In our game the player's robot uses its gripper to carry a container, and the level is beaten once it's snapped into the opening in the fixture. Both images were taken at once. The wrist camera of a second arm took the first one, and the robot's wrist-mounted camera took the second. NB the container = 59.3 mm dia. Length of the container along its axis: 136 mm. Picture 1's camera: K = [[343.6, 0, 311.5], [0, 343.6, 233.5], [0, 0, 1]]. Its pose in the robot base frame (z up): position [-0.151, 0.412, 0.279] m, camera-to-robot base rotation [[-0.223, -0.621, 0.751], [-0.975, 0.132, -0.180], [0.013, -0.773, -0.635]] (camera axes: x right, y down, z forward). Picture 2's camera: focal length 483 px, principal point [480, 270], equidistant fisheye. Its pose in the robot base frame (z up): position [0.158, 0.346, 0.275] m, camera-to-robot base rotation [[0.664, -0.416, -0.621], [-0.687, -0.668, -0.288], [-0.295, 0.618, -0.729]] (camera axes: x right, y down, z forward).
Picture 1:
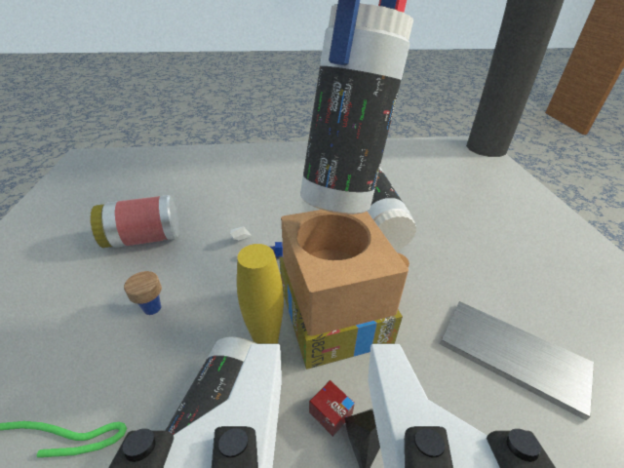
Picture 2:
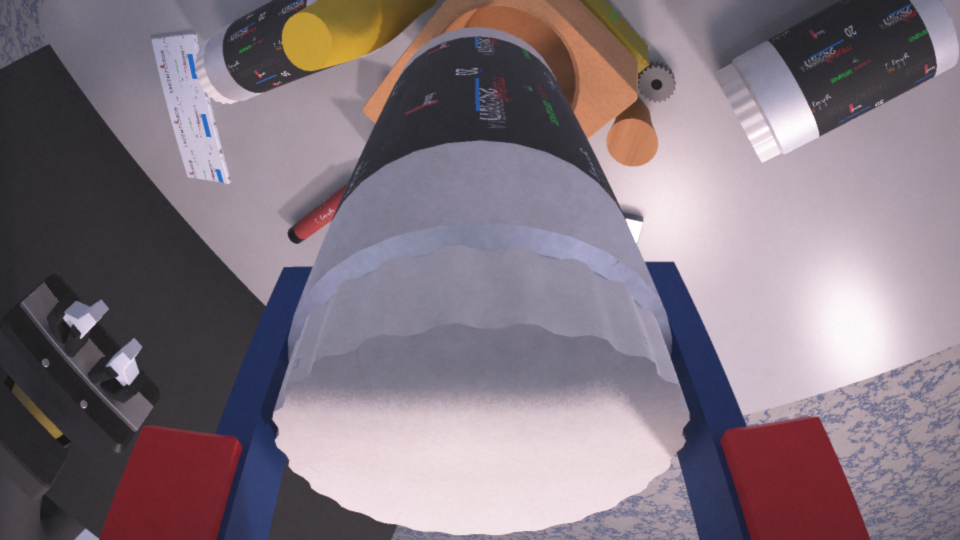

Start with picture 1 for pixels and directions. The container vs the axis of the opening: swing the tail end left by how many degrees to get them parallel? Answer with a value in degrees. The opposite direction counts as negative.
7.1

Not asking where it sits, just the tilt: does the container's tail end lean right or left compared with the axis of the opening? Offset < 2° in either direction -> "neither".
right

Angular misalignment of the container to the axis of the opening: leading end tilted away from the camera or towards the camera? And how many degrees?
16.4° towards

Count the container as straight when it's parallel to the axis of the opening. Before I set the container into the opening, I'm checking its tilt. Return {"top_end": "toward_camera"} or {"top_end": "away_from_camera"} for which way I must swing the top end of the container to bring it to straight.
{"top_end": "toward_camera"}

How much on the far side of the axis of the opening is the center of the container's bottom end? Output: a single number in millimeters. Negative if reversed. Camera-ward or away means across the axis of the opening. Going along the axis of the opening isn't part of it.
1.3

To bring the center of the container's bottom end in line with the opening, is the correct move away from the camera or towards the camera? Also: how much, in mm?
1.3 mm towards
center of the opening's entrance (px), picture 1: [332, 234]
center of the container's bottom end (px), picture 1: [334, 201]
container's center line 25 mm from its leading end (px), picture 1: [340, 172]
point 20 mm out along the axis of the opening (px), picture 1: [334, 216]
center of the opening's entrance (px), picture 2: [498, 80]
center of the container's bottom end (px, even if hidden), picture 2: [476, 106]
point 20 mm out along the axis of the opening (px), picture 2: [484, 95]
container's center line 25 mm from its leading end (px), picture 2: [476, 132]
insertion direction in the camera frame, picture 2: [0.29, -0.62, 0.73]
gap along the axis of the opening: 33.9 mm
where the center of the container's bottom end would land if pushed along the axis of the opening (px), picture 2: [500, 79]
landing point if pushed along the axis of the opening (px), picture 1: [332, 233]

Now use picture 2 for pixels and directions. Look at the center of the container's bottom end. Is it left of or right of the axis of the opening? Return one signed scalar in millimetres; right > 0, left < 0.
1.1

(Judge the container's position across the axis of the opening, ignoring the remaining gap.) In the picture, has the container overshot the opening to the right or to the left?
It has overshot to the right.

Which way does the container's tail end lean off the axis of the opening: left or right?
right
